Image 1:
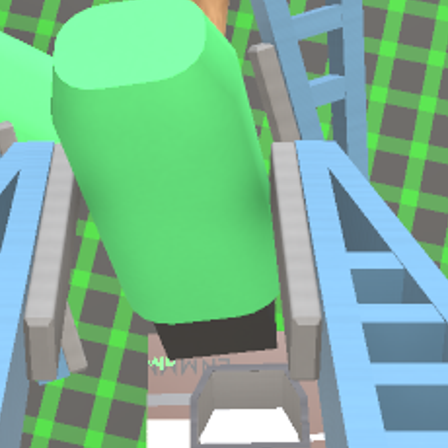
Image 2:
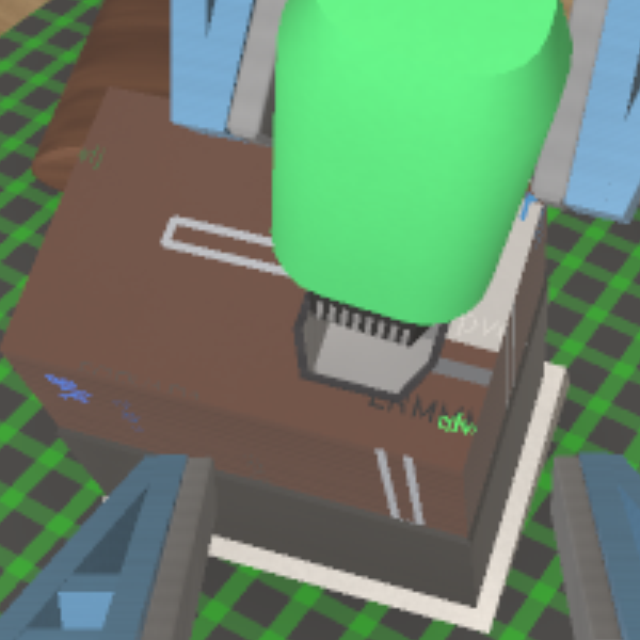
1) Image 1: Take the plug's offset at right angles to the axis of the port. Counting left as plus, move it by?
-2.8 mm
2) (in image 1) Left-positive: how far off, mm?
2.8 mm
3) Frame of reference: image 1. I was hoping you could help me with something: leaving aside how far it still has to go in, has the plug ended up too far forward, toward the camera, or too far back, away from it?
back
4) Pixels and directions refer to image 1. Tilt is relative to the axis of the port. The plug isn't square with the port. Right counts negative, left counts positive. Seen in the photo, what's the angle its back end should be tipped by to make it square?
-9.2°
